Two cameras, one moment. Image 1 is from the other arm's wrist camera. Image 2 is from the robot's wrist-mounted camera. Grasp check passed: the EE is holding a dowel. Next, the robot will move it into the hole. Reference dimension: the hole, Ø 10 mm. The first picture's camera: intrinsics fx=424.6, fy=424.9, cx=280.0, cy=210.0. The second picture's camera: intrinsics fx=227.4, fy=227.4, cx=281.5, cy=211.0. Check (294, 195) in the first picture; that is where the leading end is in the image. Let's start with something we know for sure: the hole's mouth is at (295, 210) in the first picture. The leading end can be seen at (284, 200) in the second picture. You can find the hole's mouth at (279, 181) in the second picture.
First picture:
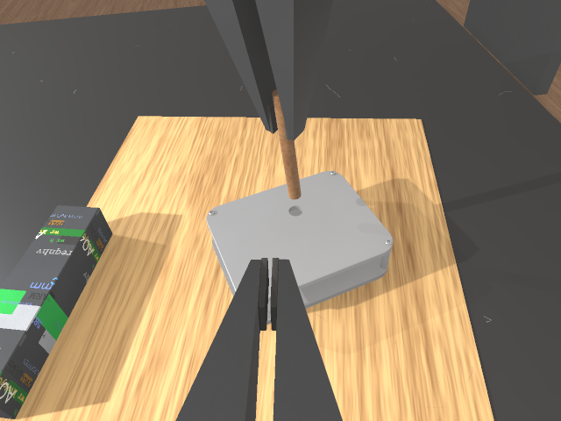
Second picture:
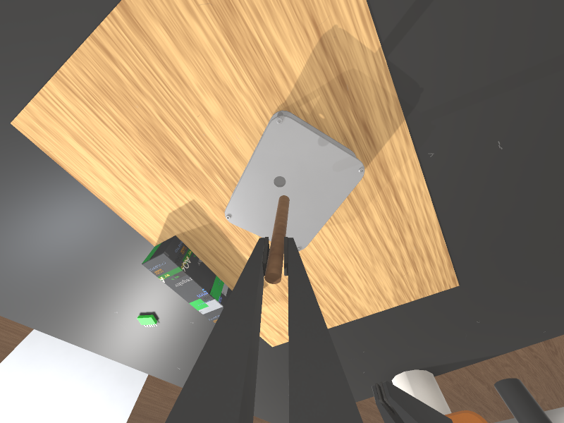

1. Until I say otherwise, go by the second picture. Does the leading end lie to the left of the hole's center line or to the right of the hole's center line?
right
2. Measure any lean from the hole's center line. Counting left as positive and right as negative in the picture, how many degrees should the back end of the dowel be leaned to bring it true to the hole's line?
-3.7°
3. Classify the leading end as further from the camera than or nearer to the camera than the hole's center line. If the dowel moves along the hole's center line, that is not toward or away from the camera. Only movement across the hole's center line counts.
further
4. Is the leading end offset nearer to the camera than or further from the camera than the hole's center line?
further
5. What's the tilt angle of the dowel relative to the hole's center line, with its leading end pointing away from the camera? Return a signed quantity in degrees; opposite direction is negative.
-2.8
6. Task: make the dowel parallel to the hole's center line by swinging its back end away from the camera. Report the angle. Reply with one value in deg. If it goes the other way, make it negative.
-2.8
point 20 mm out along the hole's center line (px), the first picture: (295, 189)
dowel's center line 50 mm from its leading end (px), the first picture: (285, 130)
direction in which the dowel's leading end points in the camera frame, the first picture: [0.13, 0.69, 0.71]
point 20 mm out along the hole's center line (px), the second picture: (279, 192)
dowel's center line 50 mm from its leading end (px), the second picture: (277, 244)
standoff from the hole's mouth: 21.4 mm
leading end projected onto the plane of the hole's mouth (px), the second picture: (284, 187)
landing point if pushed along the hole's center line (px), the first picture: (295, 217)
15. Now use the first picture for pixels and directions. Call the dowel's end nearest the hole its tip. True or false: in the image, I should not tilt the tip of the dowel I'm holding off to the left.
False
